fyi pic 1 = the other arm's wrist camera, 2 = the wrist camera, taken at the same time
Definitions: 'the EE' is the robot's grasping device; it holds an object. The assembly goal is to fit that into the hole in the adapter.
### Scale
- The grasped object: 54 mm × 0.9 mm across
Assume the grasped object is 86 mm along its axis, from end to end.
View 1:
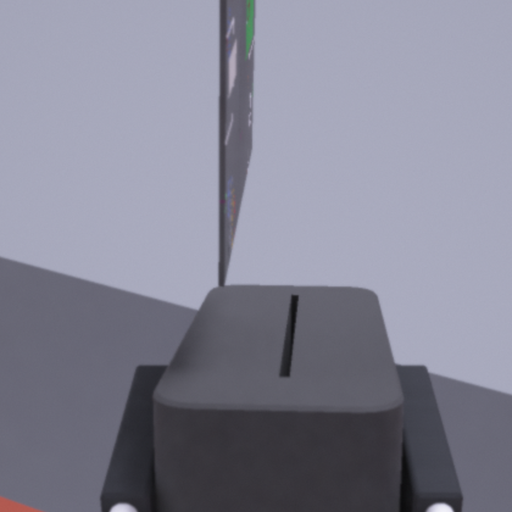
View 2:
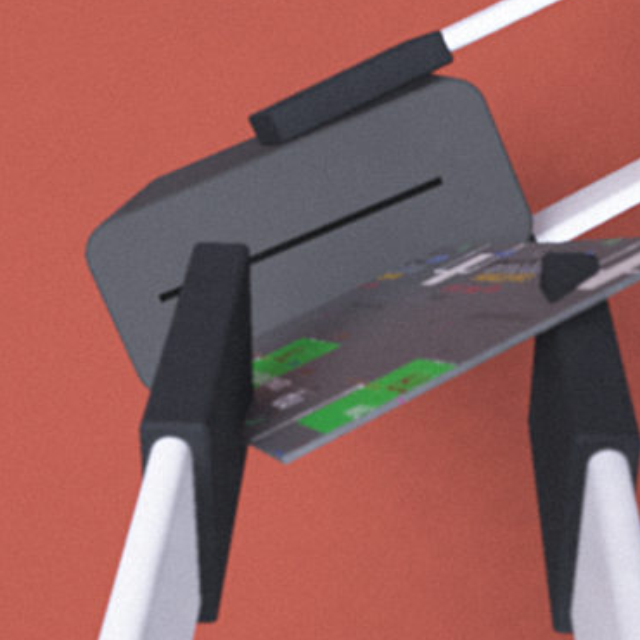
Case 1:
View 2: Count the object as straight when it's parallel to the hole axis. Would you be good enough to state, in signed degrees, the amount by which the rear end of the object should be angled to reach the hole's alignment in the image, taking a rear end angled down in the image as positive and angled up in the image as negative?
+9°

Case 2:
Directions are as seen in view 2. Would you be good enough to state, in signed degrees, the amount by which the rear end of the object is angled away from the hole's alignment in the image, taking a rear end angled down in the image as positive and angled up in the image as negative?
-9°

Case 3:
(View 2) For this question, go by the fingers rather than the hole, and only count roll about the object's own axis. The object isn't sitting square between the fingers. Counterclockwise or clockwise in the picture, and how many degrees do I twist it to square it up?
Clockwise, 26°

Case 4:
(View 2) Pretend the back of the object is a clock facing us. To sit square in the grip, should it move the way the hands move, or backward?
It should move the way the hands move, 26°.

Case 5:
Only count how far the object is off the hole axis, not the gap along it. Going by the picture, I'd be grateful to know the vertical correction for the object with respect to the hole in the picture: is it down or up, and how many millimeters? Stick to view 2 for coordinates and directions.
Up, 10.1 mm

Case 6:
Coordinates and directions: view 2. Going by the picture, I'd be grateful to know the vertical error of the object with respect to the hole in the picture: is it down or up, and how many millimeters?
Down, 10.1 mm

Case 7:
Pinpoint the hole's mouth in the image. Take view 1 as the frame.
(290, 329)

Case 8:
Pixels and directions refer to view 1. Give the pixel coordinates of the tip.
(237, 209)

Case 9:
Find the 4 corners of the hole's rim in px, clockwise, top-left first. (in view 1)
(291, 295), (298, 295), (290, 375), (279, 375)

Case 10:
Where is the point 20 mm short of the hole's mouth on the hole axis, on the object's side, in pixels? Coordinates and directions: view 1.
(292, 212)

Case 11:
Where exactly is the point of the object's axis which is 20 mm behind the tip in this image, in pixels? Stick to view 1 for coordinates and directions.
(239, 94)

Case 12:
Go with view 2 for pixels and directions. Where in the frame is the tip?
(302, 316)

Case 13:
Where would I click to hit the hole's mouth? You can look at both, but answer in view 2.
(301, 239)

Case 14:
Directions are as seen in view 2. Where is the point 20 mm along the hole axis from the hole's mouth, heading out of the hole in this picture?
(300, 256)

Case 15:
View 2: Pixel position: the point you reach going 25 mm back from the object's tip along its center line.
(345, 321)

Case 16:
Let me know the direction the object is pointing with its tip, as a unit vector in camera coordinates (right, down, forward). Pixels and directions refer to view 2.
[-0.32, 0.05, 0.95]

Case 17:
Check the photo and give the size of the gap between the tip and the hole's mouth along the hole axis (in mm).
19.9

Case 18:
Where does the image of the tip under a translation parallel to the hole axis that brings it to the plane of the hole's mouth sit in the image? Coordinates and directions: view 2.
(302, 295)

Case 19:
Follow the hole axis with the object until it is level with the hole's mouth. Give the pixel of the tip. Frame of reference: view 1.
(237, 322)

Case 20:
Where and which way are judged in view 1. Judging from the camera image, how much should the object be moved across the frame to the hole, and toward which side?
9.1 mm toward the right

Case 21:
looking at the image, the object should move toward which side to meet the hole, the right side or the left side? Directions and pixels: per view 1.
the right side
